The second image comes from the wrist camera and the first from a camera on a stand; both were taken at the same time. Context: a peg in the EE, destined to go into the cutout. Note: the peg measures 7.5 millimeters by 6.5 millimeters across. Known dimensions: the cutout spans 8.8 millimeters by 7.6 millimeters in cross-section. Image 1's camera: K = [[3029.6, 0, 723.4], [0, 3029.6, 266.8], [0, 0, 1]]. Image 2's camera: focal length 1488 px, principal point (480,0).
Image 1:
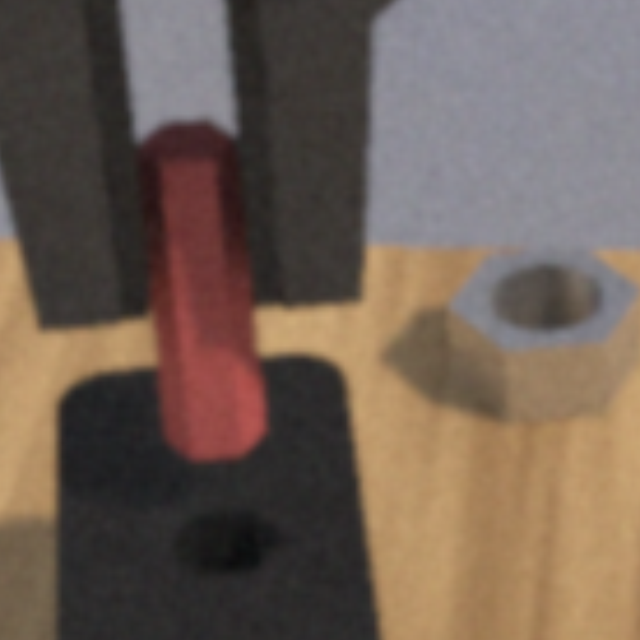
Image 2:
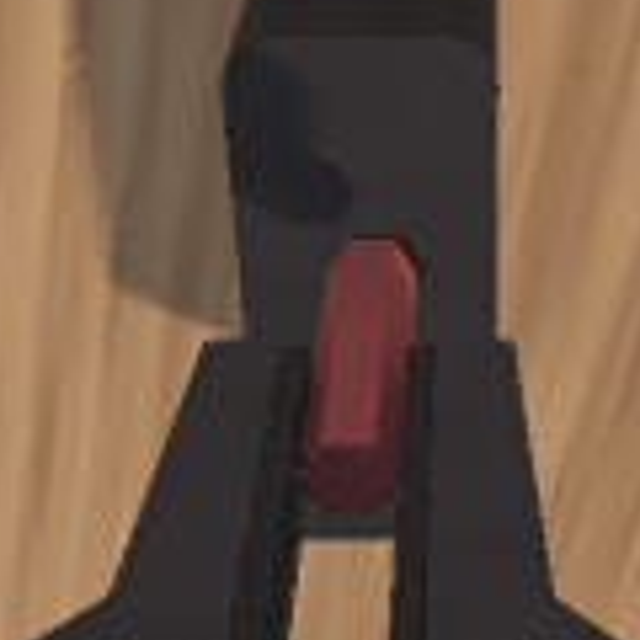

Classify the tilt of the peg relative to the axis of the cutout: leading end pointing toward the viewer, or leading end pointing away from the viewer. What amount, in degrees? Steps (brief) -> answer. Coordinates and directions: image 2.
If it were straight, the peg would be seen about 38° from end-on
It's seen about 34° from end-on
Its tail end leans 38 - 34 = 4° toward the viewer, so its leading end points away from the viewer
=> 4° away

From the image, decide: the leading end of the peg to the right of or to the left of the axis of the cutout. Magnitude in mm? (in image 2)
0.5 mm left

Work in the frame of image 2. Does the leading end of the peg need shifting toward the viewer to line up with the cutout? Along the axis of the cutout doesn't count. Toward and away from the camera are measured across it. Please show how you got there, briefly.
Image 2: leading end at (373,271), cutout at (378,270)
Image 1: leading end at (216,437), cutout at (225,541)
Let g be the gap along the axis, d the offset away from image 2's camera, and s the offset to the right in image 2
s ≈ -0.5 mm
In image 2 it looks 0.1 mm out along the axis: 0.61 g + 0.79 d = 0.1
In image 1 it looks 8.0 mm out along the axis: 0.78 g - 0.63 d - 0.08 s = 8.0
Solving: g = 6.3 mm, d = -4.8 mm
=> no
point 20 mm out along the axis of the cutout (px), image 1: (203,328)
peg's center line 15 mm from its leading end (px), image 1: (199,268)
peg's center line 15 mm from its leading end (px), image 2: (360,382)
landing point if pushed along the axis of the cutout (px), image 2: (377,226)
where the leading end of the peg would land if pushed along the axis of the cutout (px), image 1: (223,502)
